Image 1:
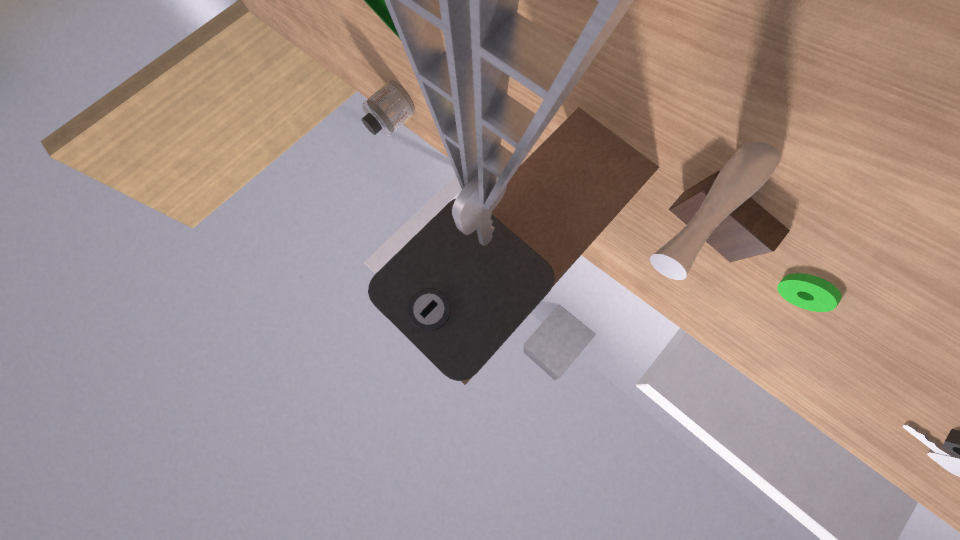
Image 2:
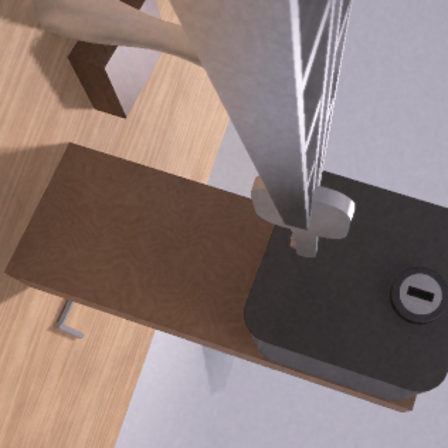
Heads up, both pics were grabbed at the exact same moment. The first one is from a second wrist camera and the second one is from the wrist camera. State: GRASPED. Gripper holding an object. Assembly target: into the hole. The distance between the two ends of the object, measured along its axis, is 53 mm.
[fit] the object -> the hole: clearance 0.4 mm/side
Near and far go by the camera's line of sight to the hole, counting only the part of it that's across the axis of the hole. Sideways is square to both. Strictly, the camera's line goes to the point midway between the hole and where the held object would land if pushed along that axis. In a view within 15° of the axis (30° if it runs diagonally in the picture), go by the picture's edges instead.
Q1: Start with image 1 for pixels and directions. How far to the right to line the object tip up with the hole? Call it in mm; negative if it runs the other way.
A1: -28
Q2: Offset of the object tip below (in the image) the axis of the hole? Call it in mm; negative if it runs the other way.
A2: -32
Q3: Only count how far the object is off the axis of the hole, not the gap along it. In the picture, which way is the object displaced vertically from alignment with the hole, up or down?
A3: Up
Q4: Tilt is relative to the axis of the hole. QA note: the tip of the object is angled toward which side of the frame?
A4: Right
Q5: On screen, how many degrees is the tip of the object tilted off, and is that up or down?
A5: 3°, down
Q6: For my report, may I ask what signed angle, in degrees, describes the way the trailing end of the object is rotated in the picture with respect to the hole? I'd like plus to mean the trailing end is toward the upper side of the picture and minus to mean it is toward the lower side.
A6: +3°
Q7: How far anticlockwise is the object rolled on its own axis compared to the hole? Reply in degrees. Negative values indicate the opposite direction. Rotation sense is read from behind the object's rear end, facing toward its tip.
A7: +3
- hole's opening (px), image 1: (428, 308)
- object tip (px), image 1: (487, 240)
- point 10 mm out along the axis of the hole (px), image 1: (425, 306)
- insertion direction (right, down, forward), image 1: [0.00, 0.24, 0.97]
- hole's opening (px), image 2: (420, 294)
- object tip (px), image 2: (303, 252)
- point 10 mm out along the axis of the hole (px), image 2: (427, 285)
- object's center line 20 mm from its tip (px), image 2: (303, 234)
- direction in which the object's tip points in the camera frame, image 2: [0.01, 0.15, 0.99]
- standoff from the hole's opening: 7 mm
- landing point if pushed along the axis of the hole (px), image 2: (303, 260)
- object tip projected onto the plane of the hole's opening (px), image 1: (487, 244)
